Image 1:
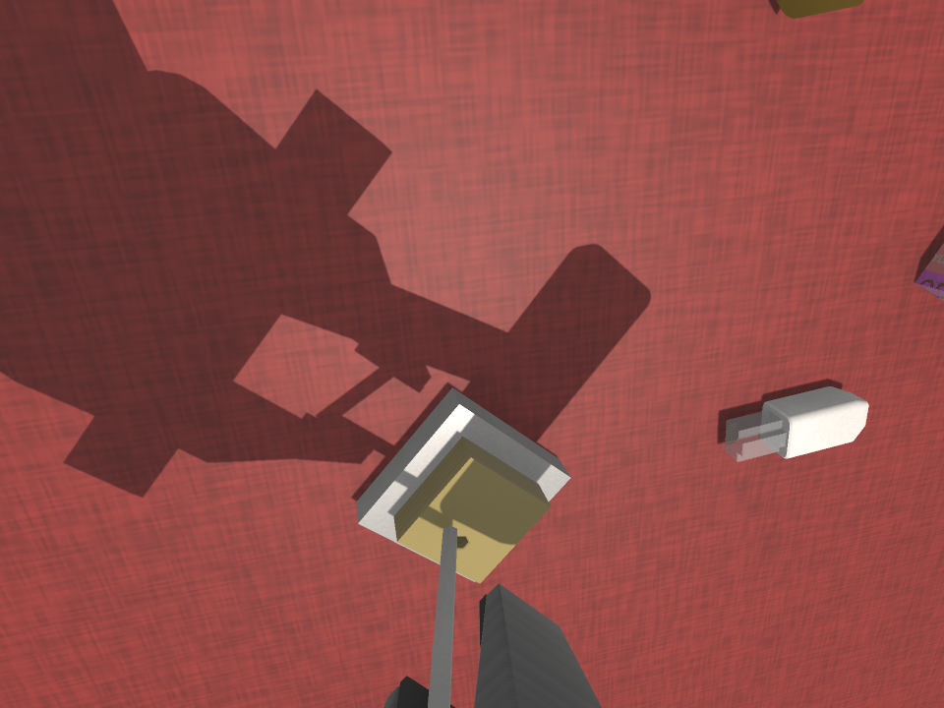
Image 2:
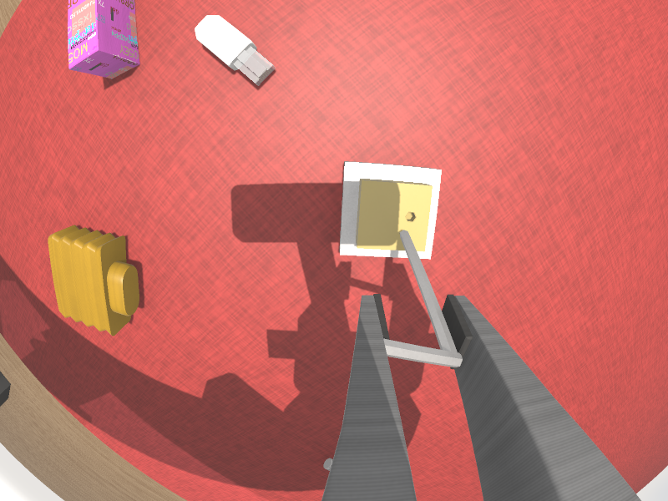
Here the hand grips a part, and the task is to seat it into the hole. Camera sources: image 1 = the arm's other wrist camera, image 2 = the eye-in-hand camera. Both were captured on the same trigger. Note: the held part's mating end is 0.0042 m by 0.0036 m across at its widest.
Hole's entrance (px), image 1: (460, 543)
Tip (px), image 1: (450, 531)
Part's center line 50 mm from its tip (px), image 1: (439, 694)
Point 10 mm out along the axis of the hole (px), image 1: (468, 569)
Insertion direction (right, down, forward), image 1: [-0.21, -0.38, 0.90]
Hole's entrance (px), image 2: (410, 217)
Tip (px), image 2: (403, 233)
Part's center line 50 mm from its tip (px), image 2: (436, 316)
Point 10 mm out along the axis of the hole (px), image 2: (416, 222)
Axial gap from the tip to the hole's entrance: 2.8 mm
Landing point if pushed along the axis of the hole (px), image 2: (402, 232)
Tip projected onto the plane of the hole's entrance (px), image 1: (448, 524)
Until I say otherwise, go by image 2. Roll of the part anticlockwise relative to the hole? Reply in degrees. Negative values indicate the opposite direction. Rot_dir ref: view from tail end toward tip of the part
-17
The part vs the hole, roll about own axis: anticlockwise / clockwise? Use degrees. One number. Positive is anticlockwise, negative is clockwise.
-17
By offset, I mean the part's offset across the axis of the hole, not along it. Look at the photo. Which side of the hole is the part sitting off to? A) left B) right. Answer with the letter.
A
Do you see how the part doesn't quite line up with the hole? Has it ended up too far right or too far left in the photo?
It's ended up too far left.
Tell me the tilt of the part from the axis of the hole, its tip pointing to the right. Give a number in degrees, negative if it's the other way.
-1
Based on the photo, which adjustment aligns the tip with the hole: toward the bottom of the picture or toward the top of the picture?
Up
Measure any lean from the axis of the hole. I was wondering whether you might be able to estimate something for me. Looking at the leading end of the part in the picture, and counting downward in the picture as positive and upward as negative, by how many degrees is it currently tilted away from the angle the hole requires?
-14°
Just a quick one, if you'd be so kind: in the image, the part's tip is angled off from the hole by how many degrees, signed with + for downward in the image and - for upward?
-14°
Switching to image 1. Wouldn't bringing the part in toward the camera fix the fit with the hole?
No
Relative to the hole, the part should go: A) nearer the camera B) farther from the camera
B
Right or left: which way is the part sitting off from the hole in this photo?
left
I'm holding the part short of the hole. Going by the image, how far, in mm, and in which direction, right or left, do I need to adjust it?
1.8 mm, right
